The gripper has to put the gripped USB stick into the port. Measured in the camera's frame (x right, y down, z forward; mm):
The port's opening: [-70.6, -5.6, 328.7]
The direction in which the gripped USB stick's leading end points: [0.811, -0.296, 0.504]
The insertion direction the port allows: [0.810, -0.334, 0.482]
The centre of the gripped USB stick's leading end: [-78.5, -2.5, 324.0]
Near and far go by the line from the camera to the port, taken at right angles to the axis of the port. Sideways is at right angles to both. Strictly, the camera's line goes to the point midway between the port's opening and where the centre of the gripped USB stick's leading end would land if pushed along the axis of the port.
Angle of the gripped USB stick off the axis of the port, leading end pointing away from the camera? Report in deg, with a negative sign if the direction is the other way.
1

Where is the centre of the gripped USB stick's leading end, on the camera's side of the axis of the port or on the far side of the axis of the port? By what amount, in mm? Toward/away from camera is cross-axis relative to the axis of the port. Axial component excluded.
camera's side, 0.1 mm

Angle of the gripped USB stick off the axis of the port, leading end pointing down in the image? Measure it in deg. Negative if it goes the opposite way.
2
